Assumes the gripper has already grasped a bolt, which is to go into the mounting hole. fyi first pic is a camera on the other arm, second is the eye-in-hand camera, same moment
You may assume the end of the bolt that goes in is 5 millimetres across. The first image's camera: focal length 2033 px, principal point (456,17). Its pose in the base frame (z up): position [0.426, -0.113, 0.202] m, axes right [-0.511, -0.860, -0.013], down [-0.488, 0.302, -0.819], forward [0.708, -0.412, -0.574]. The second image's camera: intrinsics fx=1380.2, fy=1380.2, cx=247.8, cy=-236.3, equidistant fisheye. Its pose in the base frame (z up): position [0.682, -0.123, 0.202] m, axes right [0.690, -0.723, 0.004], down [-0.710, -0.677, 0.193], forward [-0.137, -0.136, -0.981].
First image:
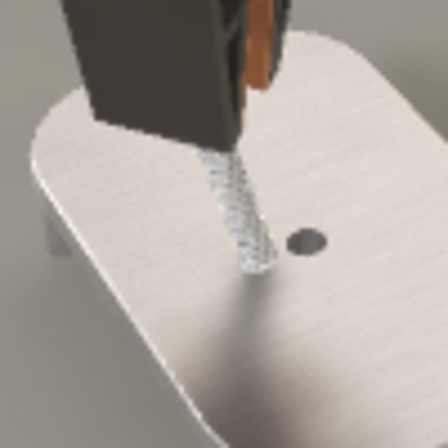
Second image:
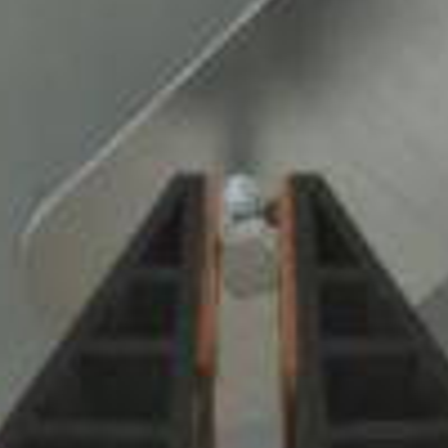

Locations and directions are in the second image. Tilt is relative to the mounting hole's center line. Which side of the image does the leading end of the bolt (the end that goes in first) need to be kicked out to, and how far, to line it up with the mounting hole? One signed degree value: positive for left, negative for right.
-2°
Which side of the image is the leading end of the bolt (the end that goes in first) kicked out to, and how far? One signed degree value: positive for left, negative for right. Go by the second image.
2°
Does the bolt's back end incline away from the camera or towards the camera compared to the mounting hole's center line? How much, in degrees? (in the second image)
towards, 15°
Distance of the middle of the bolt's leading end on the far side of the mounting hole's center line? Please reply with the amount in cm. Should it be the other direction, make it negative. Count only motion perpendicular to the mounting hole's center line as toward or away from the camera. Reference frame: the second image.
-0.44
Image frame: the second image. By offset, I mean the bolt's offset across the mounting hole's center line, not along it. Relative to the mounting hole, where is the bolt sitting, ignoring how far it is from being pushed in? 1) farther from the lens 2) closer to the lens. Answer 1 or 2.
2
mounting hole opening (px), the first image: (306,242)
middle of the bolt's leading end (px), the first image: (260,261)
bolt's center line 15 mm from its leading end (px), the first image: (224,168)
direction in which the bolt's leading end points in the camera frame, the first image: [0.26, 0.84, 0.47]
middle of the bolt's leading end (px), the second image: (240,190)
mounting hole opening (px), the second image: (280,213)
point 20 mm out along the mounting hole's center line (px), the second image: (284,286)
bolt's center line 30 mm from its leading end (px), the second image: (247,246)
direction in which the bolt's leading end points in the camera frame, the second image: [-0.03, 0.07, 1.00]
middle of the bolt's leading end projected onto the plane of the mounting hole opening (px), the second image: (240,188)
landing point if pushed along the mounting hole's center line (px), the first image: (260,265)
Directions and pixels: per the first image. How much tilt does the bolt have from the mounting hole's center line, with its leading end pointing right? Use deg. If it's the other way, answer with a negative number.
14
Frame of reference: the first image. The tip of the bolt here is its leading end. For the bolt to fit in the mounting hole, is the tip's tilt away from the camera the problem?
No
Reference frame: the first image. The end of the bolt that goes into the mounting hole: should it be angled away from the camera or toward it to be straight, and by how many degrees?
Away from the camera, 8°
